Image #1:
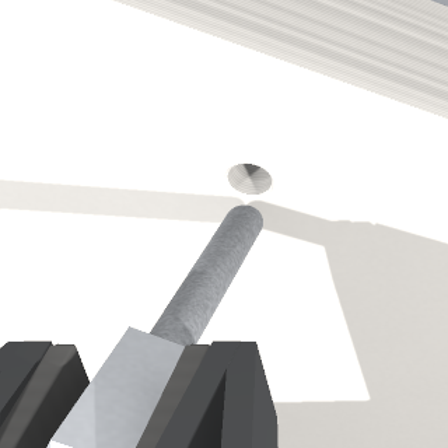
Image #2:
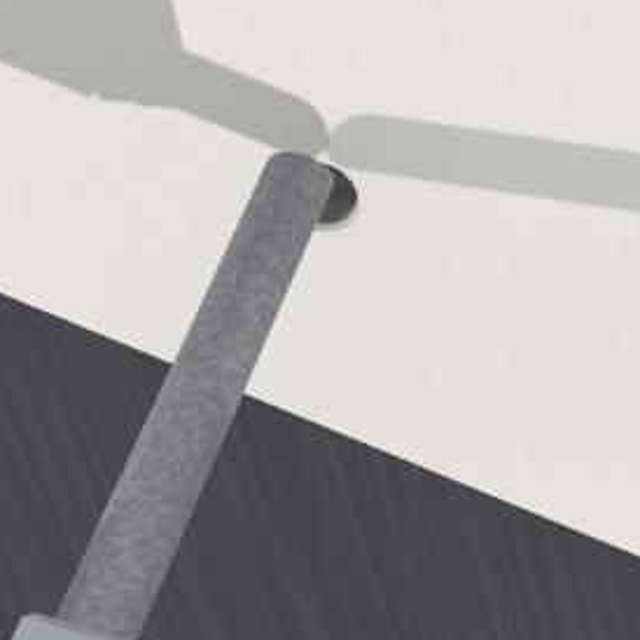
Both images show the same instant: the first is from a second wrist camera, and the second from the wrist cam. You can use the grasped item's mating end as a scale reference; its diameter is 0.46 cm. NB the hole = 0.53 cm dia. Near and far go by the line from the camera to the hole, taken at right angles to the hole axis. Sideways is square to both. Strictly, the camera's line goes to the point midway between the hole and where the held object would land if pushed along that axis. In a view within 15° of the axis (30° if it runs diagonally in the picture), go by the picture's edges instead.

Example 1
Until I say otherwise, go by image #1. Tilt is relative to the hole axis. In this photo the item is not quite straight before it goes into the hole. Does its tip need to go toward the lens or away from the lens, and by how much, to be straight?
Toward the lens, 21°
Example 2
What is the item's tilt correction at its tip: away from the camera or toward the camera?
The tip needs 21° toward the camera.
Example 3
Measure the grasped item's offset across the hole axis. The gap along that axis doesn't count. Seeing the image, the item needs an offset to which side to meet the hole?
The left
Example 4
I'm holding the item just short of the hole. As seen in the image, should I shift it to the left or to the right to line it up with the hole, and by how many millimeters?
To the left, 1.4 mm
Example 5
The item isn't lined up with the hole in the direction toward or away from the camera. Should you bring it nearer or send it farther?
Nearer
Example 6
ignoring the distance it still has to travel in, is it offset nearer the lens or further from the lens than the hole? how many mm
further from the lens, 3.9 mm
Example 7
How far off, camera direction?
3.9 mm too far from the camera.
